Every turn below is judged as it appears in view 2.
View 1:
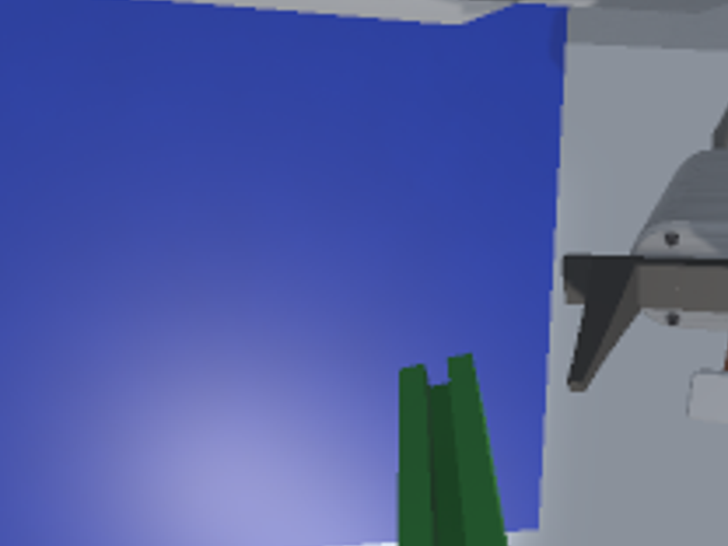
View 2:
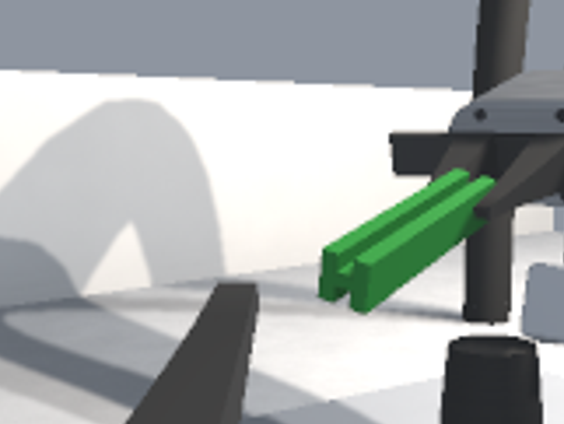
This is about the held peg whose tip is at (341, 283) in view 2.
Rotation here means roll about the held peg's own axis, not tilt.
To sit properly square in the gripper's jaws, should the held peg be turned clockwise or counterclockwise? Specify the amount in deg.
14° counterclockwise
